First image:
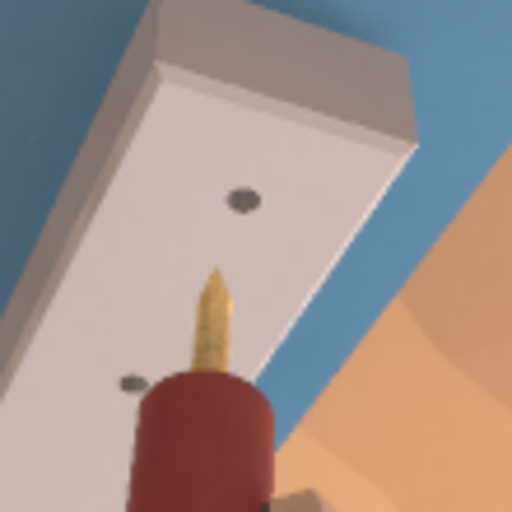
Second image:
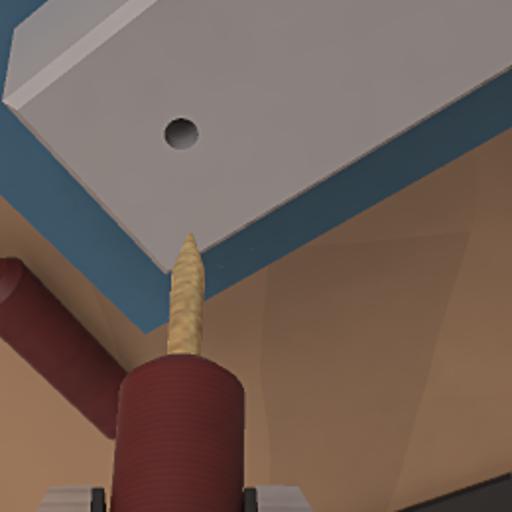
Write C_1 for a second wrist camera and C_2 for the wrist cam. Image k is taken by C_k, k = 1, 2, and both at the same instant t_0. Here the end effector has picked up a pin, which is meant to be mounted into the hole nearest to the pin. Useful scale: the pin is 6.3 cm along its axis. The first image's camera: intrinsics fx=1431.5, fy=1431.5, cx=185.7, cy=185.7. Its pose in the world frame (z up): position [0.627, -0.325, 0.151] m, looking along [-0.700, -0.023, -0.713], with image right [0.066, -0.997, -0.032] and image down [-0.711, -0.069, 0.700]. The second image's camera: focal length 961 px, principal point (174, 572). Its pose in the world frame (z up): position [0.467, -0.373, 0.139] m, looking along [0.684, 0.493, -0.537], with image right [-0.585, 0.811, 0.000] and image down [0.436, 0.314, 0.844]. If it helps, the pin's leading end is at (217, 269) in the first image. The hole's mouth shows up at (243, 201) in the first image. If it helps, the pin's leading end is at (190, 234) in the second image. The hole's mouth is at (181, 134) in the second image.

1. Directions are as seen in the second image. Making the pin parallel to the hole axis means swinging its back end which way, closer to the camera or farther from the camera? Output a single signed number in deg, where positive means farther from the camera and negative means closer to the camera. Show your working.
If it were straight, the pin would be seen about 38° from end-on
It's seen about 46° from end-on
Its back end leans 46 - 38 = 8° farther from the camera, so its tip points closer to the camera
Answer: -8

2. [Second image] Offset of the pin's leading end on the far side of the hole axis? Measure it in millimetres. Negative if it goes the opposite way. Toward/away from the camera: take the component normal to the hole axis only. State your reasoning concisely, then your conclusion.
The second image: tip at (190, 234), hole at (181, 134)
The first image: tip at (217, 269), hole at (243, 201)
Let g be the gap along the axis, d the offset away from the second image's camera, and s the offset to the right in the second image
s ≈ 0.9 mm
In the second image it looks 9.7 mm out along the axis: 0.55 g + 0.84 d - 0.01 s = 9.7
In the first image it looks 6.9 mm out along the axis: 0.71 g - 0.6 d + 0.37 s = 6.9
Solving: g = 12.2 mm, d = 3.5 mm
Answer: 3.5

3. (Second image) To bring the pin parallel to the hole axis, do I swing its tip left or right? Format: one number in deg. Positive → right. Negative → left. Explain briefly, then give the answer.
Tip at (190, 234)
30 mm back along its center line: (178, 476)
If it were straight, that would be at (193, 451)
The difference has a component of 15.4 px left
At about 10.88 px/mm, that's 15.4 / 10.88 = 1.4 mm
Its back end leans asin(1.4 / 30) = 3° that way, so its tip points right
Answer: -3
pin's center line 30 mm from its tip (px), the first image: (200, 497)
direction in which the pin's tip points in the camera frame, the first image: [0.06, -0.59, 0.80]
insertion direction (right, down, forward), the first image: [0.03, -0.70, 0.71]
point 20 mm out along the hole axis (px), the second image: (182, 254)
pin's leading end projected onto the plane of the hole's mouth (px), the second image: (189, 162)
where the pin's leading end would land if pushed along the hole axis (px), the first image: (218, 184)

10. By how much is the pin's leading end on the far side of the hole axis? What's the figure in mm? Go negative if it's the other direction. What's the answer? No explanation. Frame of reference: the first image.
-2.5

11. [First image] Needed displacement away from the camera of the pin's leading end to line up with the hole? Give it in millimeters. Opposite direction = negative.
2.5

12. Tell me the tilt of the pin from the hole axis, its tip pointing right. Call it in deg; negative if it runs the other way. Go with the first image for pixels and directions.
2

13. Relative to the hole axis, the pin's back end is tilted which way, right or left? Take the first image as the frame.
left
